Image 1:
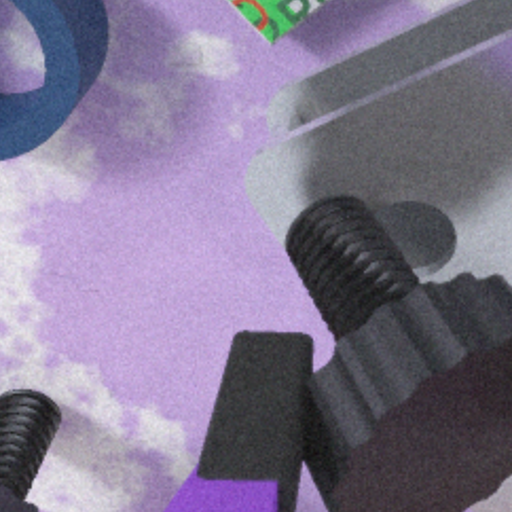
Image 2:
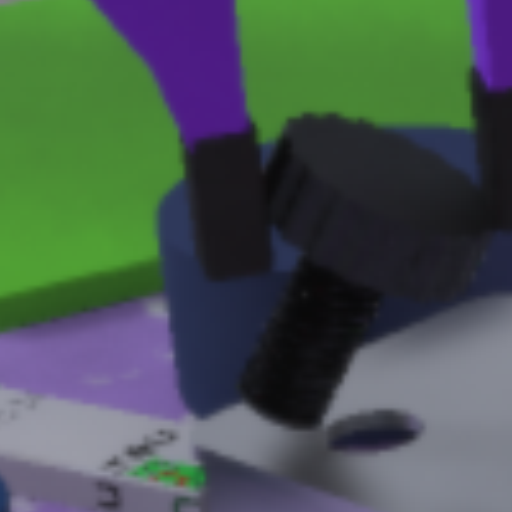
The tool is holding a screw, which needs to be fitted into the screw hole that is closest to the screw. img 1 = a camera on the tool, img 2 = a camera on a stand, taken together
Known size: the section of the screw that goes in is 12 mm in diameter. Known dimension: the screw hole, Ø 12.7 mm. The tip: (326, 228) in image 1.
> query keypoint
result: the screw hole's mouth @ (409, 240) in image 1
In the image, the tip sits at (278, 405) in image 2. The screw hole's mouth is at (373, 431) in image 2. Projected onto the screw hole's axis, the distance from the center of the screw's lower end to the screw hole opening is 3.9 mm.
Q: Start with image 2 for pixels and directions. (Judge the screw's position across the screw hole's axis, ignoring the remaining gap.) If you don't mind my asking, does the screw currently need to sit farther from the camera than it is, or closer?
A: closer
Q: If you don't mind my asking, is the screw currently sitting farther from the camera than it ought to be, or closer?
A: farther
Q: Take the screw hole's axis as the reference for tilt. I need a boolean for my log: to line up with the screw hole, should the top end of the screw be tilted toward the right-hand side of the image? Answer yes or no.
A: no
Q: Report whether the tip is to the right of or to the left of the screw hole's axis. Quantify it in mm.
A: 11.2 mm left
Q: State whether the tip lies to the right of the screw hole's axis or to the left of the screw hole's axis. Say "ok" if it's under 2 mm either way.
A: left
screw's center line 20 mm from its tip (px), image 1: (398, 341)
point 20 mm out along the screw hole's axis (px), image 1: (405, 346)
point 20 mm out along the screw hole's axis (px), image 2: (355, 283)
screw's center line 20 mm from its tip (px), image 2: (344, 271)
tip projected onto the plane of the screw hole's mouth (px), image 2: (281, 434)
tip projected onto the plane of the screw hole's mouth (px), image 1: (329, 210)
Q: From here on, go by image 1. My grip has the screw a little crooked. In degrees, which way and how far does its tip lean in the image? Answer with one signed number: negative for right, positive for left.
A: 30°
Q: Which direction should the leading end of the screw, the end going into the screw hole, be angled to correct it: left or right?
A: right
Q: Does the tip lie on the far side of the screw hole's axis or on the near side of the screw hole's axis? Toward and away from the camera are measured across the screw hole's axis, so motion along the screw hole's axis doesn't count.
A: near side
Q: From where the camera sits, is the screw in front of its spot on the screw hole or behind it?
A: in front
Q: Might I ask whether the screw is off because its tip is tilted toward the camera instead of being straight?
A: Yes
